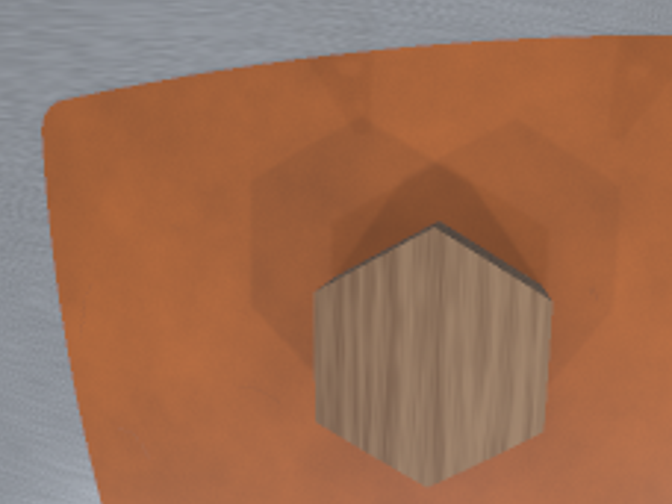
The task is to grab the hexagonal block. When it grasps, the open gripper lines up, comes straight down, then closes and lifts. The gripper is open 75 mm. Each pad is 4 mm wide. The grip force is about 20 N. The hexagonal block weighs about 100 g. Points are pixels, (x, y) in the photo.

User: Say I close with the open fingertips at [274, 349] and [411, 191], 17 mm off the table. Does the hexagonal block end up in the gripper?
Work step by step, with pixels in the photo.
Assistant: Way in: clear.
The fingers overlap it by 16 mm from their tips.
They meet a corner or a slope.
That's too steep for friction to hold.
Answer: No
